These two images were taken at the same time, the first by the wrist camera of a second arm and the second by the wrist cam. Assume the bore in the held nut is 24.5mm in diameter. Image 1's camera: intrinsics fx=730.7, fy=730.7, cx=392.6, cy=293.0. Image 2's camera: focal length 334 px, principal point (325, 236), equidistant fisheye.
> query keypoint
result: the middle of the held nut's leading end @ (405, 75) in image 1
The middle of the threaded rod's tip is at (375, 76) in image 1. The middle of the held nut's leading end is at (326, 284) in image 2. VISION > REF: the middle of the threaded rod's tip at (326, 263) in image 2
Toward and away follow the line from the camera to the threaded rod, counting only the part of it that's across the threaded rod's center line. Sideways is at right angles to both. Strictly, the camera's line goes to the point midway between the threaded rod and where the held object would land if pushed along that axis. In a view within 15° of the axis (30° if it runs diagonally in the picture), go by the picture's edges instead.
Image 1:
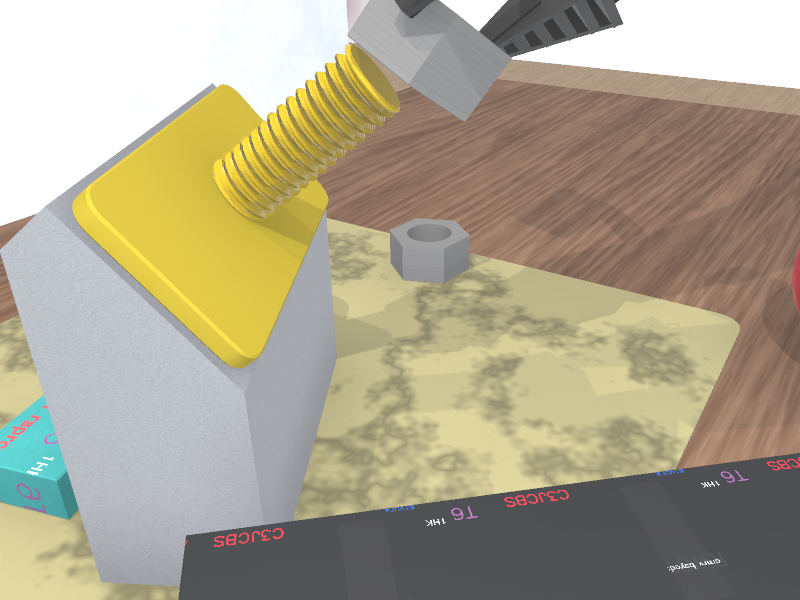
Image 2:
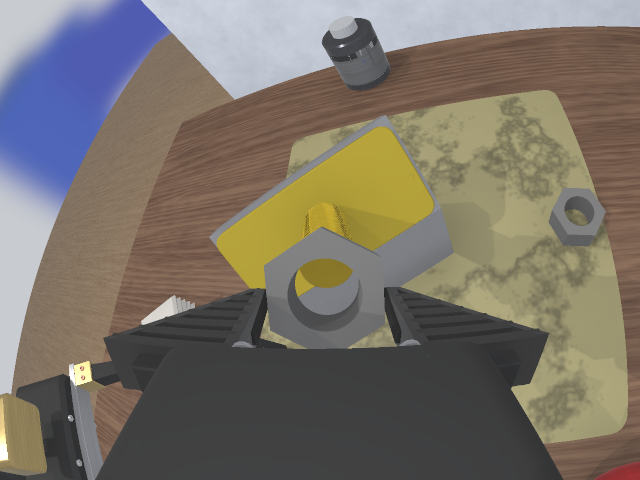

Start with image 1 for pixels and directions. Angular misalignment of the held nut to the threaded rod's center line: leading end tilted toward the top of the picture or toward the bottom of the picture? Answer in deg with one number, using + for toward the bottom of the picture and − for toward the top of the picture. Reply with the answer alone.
16
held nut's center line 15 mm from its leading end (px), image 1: (438, 28)
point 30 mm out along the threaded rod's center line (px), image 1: (460, 5)
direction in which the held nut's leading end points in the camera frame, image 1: [-0.58, 0.75, 0.31]
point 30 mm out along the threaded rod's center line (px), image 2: (327, 301)
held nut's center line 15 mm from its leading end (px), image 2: (325, 292)
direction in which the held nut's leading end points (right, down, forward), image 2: [0.03, -0.04, 1.00]
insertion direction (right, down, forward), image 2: [-0.01, -0.32, 0.95]
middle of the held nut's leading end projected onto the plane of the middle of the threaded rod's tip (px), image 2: (326, 275)
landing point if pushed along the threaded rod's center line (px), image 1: (385, 92)
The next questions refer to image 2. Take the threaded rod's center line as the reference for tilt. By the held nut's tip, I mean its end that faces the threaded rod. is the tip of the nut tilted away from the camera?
yes
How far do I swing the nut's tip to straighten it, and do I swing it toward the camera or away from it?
17°, toward the camera
